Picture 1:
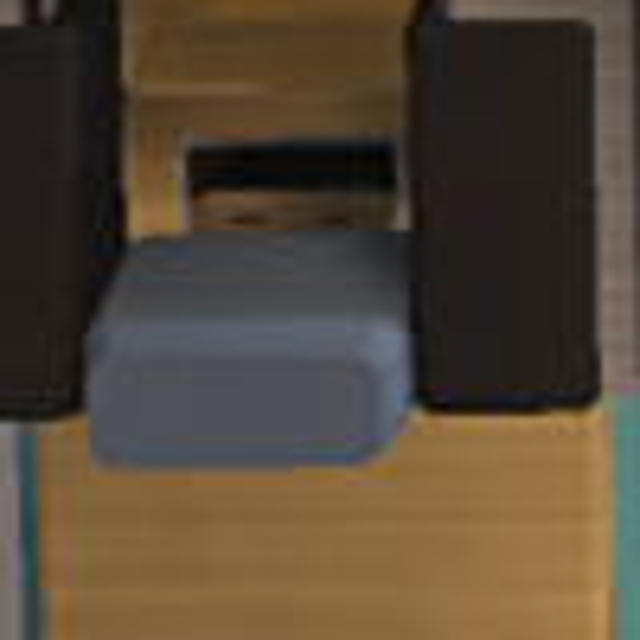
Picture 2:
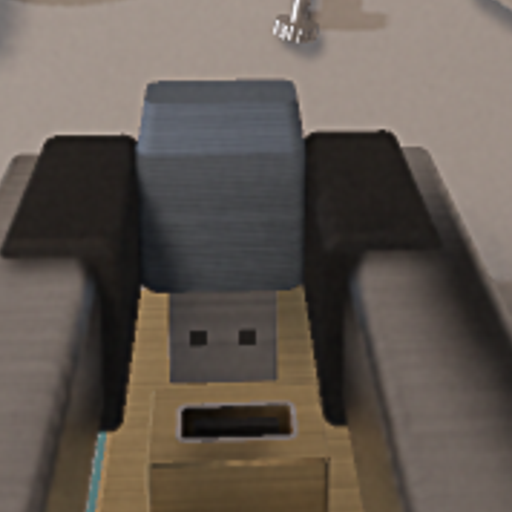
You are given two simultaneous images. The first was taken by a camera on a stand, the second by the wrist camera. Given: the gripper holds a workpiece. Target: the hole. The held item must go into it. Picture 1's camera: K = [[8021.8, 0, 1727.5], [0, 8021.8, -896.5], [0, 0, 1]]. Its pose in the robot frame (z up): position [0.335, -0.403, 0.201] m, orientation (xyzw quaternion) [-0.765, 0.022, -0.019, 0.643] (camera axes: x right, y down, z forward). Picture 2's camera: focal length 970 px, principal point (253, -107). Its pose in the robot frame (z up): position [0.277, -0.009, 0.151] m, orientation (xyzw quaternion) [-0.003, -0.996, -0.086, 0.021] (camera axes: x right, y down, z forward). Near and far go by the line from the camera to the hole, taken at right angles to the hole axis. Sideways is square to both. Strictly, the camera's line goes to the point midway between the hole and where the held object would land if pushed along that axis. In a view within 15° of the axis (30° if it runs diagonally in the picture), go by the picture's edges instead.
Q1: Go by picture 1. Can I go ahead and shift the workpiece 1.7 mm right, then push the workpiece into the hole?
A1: No. That move goes the wrong way. Move the workpiece 1.7 mm left. Then push it straight in.
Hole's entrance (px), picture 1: (291, 184)
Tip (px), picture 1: (305, 226)
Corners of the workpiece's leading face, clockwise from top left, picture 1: (203, 191), (405, 189), (407, 261), (205, 264)
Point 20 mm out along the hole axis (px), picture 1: (250, 289)
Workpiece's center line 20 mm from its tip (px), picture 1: (264, 334)
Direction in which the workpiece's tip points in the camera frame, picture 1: [-0.06, -0.17, 0.98]
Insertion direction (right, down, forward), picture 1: [-0.06, -0.17, 0.98]
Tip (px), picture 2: (223, 371)
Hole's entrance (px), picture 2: (236, 421)
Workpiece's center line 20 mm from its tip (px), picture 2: (221, 207)
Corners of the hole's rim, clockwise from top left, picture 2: (182, 407), (290, 404), (293, 435), (180, 439)
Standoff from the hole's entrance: 5.9 mm
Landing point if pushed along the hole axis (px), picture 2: (223, 417)
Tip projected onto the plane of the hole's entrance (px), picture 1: (316, 196)
